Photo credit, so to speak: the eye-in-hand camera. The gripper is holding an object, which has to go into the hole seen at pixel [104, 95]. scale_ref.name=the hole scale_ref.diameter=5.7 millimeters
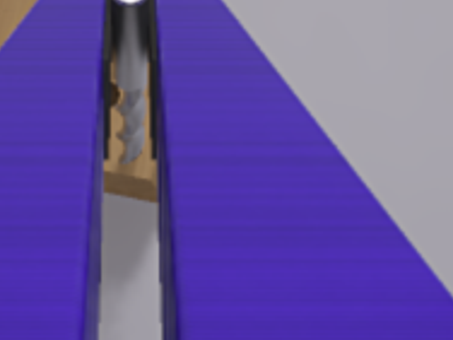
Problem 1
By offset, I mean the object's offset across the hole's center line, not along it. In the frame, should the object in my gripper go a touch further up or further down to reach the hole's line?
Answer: up
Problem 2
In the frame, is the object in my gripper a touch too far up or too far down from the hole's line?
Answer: down
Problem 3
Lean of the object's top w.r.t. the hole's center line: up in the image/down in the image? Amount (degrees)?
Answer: up, 6°
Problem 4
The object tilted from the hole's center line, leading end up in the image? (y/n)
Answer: no
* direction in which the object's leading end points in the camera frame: [0.00, 0.48, 0.87]
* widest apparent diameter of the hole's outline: 31 px
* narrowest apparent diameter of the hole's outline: 29 px
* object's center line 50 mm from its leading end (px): (130, 35)
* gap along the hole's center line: 0.6 mm
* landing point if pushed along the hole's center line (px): (130, 156)
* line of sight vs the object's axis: 19°
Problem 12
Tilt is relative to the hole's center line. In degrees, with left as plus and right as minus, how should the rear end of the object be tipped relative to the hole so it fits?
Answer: +9°
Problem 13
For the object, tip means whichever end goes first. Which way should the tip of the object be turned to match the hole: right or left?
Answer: Right
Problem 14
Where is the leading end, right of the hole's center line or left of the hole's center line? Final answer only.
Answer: right
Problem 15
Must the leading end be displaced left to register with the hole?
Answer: yes
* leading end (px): (130, 155)
